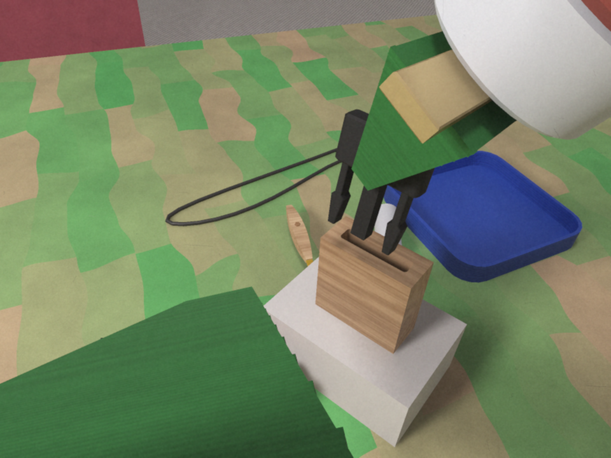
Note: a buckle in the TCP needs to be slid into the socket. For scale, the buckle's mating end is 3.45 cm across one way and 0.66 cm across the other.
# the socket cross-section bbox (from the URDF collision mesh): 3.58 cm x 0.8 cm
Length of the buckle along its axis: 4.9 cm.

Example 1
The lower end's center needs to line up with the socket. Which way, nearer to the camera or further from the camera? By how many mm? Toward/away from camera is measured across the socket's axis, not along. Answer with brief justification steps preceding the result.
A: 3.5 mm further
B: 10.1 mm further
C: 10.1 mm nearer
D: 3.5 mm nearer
Lower end at [360, 234], socket at [376, 249]
Gap along the axis ≈ 16.6 mm
Pushed straight in, it lands at [356, 262]
Its miss has a component of 15.6 px nearer to the camera
Scale that way ≈ 1.55 px/mm
Offset = 15.6 / 1.55 = 10.1 mm
=> B

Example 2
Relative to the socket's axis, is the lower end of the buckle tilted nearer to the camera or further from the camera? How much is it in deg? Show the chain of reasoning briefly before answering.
If it were straight, the buckle would be seen about 48° from end-on
It's seen about 57° from end-on
Its top leans 57 - 48 = 9° further from the camera, so its lower end points nearer to the camera
=> 9 degrees nearer

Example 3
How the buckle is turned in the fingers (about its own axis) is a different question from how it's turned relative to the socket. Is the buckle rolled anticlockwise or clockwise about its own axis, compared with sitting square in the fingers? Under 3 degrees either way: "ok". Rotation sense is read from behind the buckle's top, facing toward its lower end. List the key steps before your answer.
Across its lower end, its midline runs from [331, 217] to [392, 252]
Square in the fingers, that would run from [331, 217] to [391, 252]
So it's rolled about 1° anticlockwise
=> ok

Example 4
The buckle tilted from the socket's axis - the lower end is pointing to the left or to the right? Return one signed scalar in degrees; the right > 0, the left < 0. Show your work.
Lower end at [360, 234]
20 mm back along its center line: [372, 194]
If it were straight, that would be at [366, 197]
The difference has a component of 5.7 px to the right
At about 2.53 px/mm, that's 5.7 / 2.53 = 2.3 mm
Its top leans asin(2.3 / 20) = 7° that way, so its lower end points to the left
=> -7

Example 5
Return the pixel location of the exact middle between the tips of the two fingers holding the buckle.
[373, 171]

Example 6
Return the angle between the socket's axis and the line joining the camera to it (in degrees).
47
